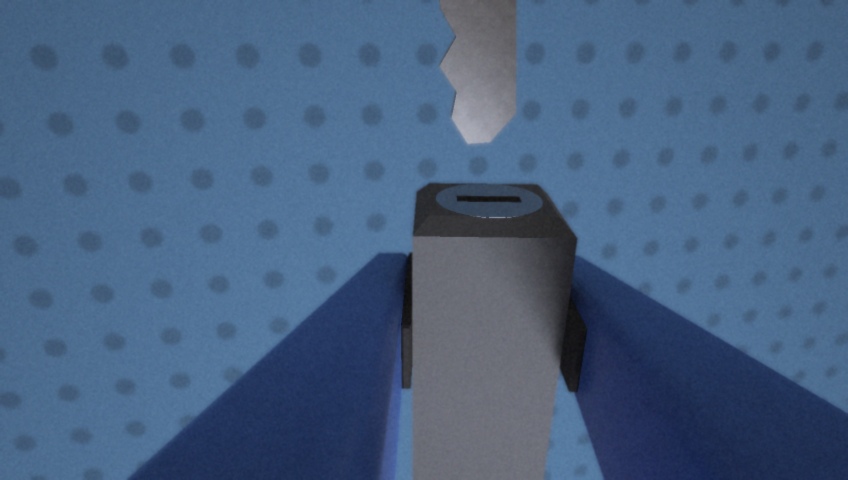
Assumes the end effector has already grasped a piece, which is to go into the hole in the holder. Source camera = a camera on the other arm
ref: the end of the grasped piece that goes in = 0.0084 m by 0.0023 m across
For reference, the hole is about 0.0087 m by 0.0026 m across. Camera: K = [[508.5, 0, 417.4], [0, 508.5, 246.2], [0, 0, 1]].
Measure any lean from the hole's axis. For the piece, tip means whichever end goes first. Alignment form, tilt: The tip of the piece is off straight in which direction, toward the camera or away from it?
The tip is off straight by 2° away from the camera.
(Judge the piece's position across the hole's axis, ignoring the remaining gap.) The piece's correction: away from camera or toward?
Away from the camera.
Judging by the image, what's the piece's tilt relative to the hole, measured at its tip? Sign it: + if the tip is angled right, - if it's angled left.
4°
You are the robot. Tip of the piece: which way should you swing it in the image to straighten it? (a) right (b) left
b
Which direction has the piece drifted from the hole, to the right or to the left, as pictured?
It has drifted to the left.
